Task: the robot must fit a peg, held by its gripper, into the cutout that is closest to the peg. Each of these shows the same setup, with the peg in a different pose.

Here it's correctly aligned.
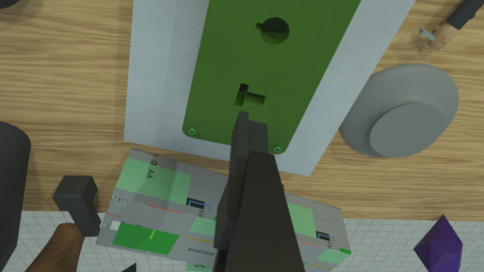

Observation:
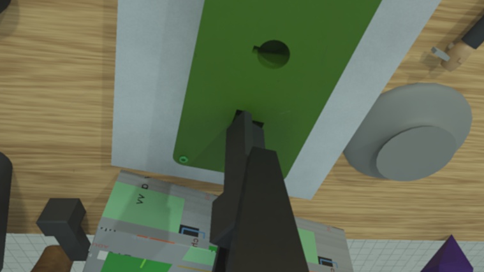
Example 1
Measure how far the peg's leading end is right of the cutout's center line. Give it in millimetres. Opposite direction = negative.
0.0

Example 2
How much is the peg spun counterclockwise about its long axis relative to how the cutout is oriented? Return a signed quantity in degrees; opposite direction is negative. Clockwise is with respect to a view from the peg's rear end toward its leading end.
-21

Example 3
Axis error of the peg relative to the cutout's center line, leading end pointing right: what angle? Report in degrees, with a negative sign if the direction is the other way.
-2

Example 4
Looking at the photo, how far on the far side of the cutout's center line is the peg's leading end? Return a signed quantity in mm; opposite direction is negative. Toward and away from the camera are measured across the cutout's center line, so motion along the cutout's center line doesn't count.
0.1
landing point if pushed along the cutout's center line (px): (247, 124)
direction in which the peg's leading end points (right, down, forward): [-0.08, -0.64, 0.76]

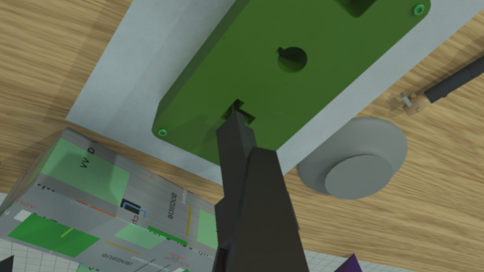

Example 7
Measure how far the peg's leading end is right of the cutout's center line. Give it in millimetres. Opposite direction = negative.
-1.6

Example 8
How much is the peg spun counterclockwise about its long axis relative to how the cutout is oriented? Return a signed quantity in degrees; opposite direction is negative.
-4

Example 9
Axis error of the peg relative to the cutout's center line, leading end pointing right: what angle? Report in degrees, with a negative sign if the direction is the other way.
-7

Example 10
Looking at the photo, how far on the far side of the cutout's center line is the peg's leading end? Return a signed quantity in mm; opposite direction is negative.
-0.9
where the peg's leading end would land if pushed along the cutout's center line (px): (237, 113)
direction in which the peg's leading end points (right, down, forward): [-0.22, -0.65, 0.73]

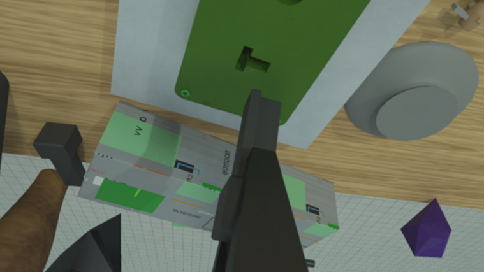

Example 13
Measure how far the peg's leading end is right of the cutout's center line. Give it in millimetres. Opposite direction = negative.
5.6

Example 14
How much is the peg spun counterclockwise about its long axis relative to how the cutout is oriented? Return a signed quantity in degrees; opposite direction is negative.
5

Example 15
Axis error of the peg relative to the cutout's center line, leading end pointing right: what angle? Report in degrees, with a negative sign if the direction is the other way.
4

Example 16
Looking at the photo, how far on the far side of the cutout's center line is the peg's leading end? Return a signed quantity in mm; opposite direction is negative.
5.5
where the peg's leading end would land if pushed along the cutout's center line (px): (265, 73)
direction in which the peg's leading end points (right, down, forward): [0.10, -0.84, 0.53]

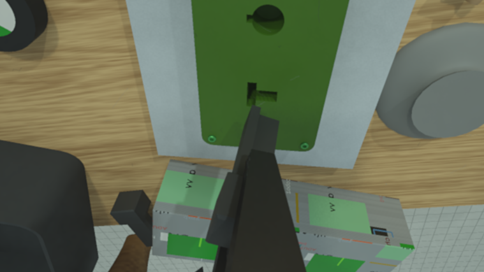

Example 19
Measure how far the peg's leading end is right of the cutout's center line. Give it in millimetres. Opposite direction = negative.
1.3

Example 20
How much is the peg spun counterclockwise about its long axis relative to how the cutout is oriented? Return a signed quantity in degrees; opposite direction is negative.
-14

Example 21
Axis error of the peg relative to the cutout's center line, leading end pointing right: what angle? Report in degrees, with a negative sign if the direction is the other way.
5

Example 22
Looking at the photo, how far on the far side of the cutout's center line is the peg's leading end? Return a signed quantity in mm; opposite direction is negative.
4.1
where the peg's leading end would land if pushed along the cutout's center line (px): (264, 102)
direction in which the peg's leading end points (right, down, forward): [0.11, -0.68, 0.73]

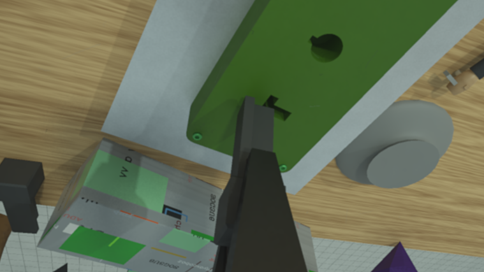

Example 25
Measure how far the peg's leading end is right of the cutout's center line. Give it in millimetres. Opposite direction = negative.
-8.1

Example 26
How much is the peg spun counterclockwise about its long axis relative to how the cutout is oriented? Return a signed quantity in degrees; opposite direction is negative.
14

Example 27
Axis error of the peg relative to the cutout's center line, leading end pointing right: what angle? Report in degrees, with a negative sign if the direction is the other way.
7

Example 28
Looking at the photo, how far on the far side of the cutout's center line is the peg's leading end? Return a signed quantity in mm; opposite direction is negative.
-6.0
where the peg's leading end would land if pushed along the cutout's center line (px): (256, 103)
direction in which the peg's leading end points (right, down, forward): [0.02, -0.79, 0.62]
